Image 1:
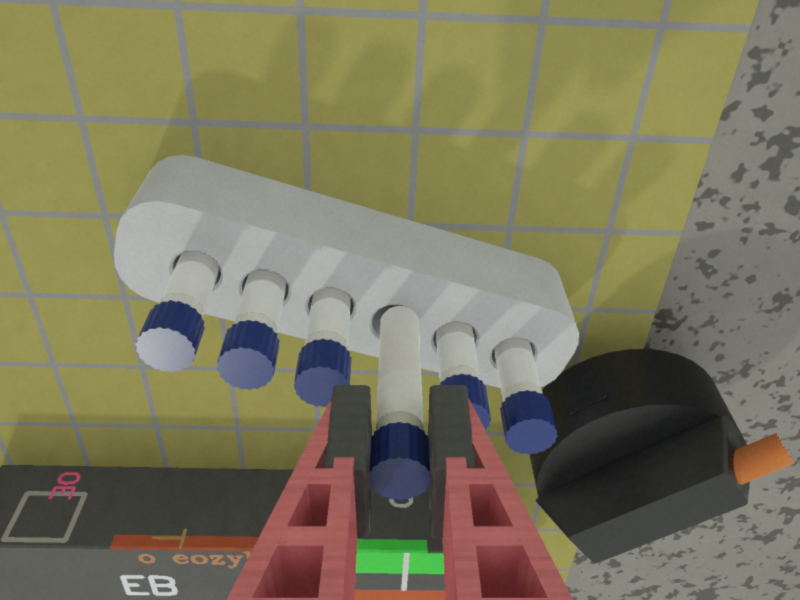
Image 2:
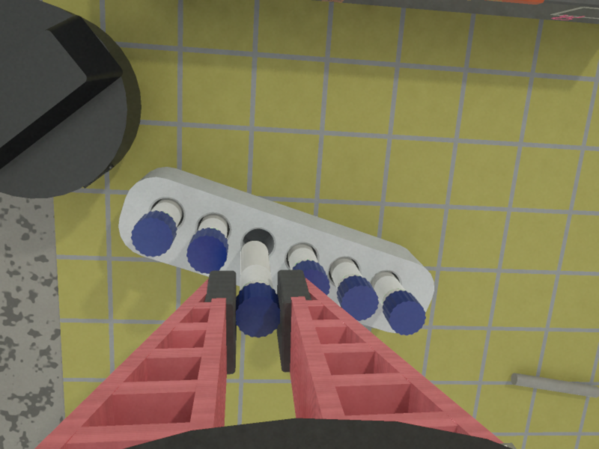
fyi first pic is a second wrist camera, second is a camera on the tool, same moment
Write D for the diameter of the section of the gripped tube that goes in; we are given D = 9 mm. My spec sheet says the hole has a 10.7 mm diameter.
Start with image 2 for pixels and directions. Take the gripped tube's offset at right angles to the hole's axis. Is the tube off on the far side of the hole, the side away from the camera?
Yes

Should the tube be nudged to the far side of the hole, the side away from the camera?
No

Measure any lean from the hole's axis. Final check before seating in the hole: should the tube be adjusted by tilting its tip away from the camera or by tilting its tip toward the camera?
It should be adjusted by tilting its tip 2° away from the camera.

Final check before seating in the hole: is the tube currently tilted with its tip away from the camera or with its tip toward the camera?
It is tilted with its tip 2° toward the camera.

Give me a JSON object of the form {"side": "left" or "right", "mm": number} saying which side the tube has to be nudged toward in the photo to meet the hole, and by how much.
{"side": "right", "mm": 1}

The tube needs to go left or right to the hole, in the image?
Right

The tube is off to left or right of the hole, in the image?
Left
